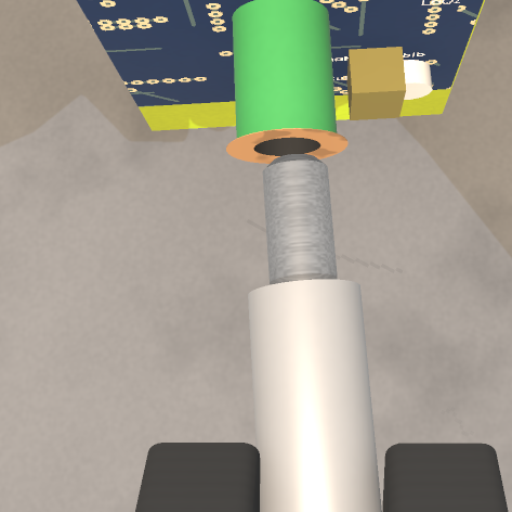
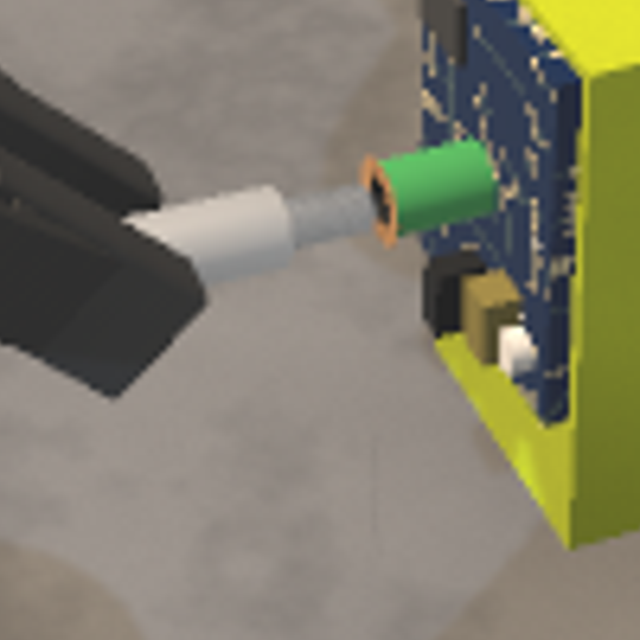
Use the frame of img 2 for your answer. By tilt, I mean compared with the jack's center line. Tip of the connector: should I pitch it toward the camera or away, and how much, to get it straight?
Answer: Toward, 3°

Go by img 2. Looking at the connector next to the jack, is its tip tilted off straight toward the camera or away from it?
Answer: Its tip is tilted off away from the camera.
